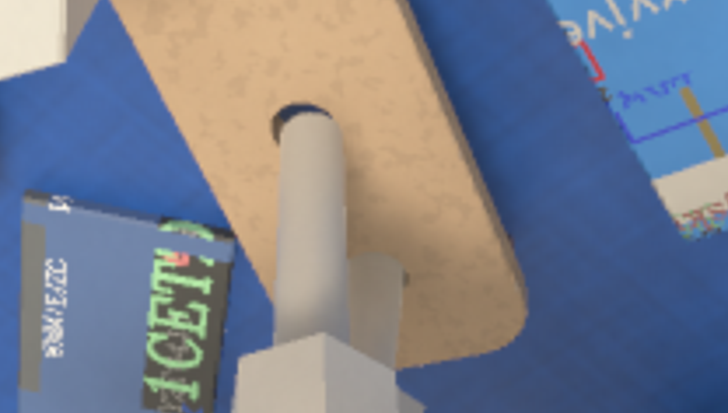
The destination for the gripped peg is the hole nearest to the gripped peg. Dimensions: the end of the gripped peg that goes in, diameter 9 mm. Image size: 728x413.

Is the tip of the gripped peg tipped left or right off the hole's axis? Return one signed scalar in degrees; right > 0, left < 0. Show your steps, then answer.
Tip at [311, 136]
30 mm back along its center line: [311, 289]
If it were straight, that would be at [276, 284]
The difference has a component of 35.1 px right
At about 8.16 px/mm, that's 35.1 / 8.16 = 4.3 mm
Its tail end leans asin(4.3 / 30) = 8° that way, so its tip points left
So: -8
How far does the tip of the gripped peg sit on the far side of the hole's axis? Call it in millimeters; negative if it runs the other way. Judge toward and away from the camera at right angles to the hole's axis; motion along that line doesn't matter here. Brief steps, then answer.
Tip at [311, 136], hole at [304, 130]
Gap along the axis ≈ 2.3 mm
Pushed straight in, it lands at [314, 126]
Its miss has a component of 6.3 px closer to the camera
Scale that way ≈ 5.52 px/mm
Offset = 6.3 / 5.52 = 1.1 mm
So: -1.1
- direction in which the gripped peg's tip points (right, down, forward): [0.00, -0.50, 0.87]
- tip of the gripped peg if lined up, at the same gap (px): [302, 140]
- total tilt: 8°
